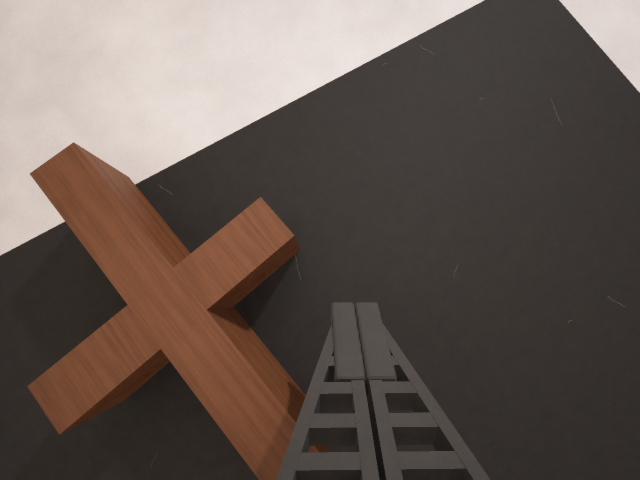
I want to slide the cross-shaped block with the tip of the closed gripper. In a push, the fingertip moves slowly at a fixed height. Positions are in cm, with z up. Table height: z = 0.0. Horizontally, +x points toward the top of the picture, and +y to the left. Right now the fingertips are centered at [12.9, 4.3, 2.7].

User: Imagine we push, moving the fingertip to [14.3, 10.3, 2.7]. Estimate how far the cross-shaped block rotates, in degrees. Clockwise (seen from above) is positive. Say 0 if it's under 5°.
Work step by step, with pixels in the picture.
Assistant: The push goes from [353, 311] to [195, 273].
In the picture, it goes mostly left.
The center of mass is at [187, 305]. Projected to the push's height, it's at [176, 306].
The push's line passes above the center of mass.
Pushing left, above the center of mass, turns it counterclockwise.
Answer: -13

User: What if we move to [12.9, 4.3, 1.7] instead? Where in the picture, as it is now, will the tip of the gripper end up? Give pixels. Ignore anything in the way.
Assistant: [350, 310]

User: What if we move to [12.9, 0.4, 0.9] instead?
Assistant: [438, 309]
